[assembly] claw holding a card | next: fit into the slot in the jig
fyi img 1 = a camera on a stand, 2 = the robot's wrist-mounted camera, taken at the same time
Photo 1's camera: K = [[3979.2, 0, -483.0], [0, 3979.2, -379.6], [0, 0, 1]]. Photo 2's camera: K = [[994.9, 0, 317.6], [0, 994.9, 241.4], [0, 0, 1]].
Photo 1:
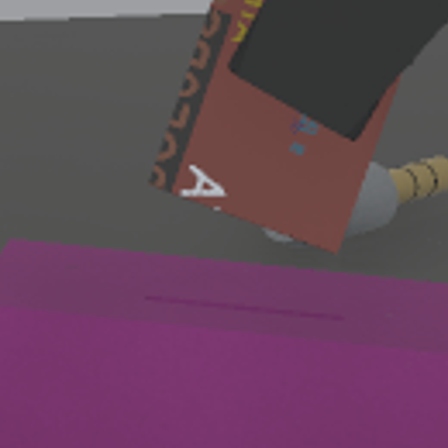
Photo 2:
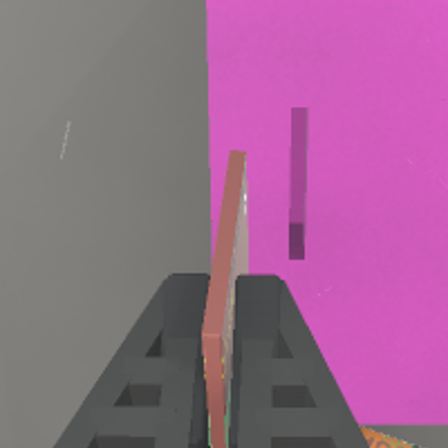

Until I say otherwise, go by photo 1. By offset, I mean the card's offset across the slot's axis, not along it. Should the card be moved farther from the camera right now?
Yes
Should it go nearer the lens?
No
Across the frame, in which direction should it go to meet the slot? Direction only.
right
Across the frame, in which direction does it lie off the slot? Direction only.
left
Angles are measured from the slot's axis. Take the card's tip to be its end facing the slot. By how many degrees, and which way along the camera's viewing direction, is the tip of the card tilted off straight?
4° away from the camera
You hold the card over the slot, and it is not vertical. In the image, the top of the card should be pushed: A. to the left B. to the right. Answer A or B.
A
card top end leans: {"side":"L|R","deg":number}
{"side":"R","deg":15}
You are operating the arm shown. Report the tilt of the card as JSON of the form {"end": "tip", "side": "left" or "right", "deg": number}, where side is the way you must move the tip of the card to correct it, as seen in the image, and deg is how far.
{"end": "tip", "side": "right", "deg": 15}
